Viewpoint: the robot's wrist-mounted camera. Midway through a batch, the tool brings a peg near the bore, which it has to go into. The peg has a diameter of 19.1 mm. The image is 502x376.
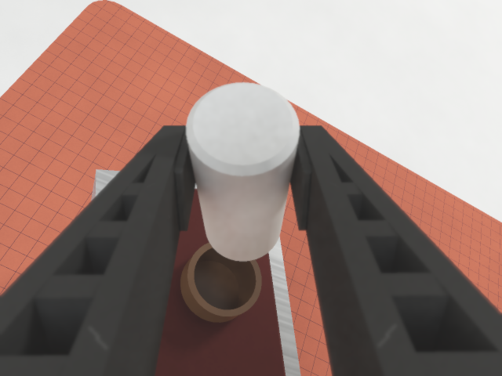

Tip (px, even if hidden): [243, 226]
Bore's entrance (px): [225, 276]
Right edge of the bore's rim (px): [255, 280]
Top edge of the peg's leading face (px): [243, 197]
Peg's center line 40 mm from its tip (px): [242, 139]
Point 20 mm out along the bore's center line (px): [249, 256]
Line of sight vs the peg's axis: 23°
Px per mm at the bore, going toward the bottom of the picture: 3.2
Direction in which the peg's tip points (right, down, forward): [-0.01, 0.46, 0.89]

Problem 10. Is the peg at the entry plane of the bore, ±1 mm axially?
No
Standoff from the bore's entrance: 29 mm
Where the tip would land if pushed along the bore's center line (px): [210, 261]

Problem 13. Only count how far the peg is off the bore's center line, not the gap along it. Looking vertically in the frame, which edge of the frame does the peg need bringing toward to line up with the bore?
The bottom edge

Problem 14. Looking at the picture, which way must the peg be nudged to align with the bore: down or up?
Down

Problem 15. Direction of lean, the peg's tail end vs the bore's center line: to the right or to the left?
Left

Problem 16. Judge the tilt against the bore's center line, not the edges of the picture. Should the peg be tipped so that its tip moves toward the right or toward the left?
Its tip should move toward the left.
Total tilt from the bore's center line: 20°
